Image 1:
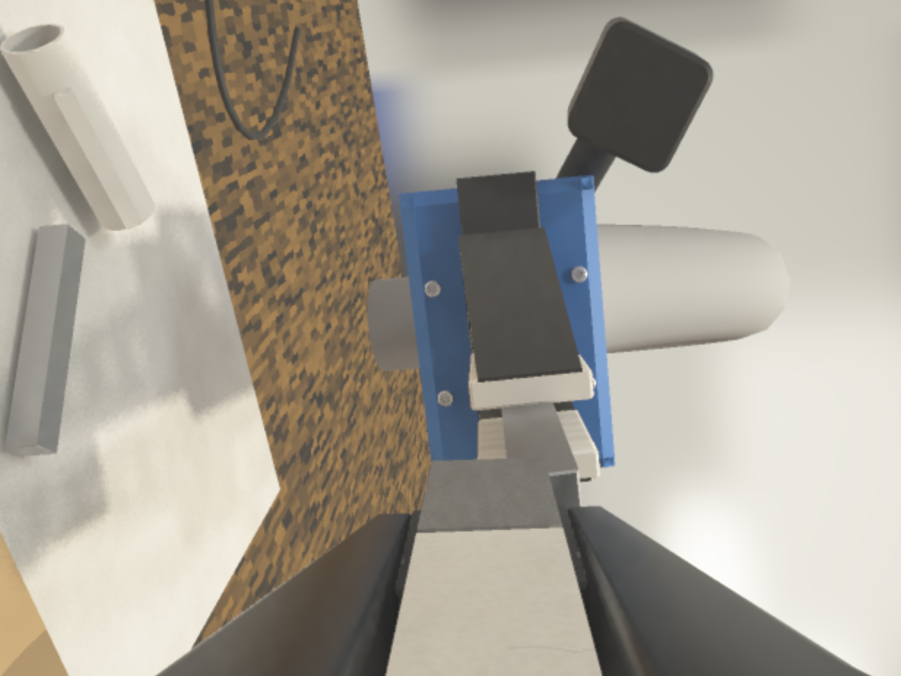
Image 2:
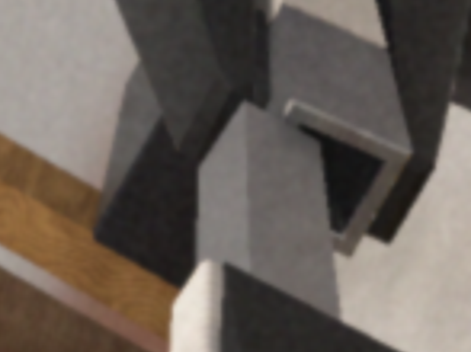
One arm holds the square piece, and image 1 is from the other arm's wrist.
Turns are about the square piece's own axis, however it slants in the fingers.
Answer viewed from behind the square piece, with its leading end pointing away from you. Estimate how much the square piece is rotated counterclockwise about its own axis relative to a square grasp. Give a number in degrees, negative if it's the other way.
-1.1
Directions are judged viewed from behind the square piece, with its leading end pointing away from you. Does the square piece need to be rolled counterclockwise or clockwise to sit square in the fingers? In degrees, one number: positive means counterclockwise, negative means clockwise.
1.1
